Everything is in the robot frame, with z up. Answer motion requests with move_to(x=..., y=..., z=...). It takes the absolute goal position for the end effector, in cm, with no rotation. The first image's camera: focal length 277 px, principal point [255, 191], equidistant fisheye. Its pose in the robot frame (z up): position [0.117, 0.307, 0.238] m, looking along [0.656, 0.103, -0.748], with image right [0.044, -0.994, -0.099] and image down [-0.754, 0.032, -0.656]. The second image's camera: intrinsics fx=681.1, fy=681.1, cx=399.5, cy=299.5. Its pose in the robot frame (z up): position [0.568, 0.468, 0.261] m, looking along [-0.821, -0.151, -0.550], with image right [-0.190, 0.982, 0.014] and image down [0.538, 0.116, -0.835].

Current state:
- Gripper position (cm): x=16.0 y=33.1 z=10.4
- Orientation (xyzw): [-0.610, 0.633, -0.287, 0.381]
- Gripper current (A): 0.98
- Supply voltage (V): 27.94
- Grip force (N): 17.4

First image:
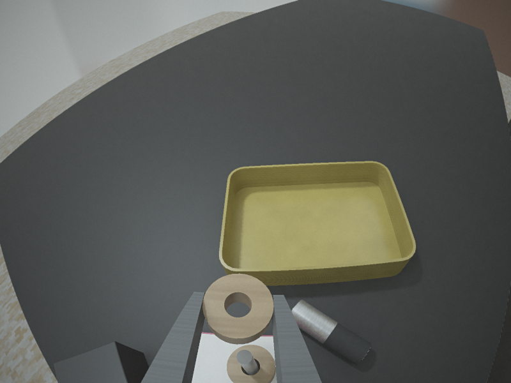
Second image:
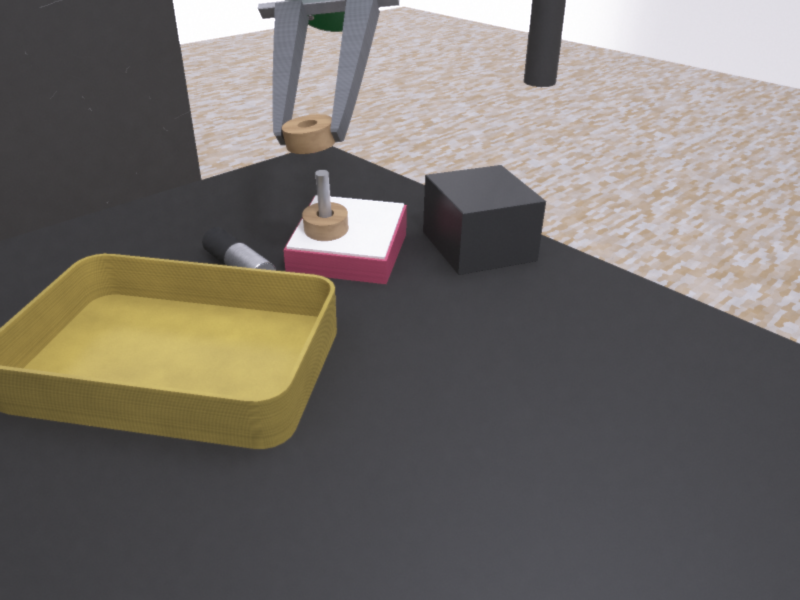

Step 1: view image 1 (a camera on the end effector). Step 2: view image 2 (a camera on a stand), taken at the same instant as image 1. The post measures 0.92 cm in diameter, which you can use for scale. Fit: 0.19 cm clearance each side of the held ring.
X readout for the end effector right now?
16.0 cm
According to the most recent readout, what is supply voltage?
27.94 V
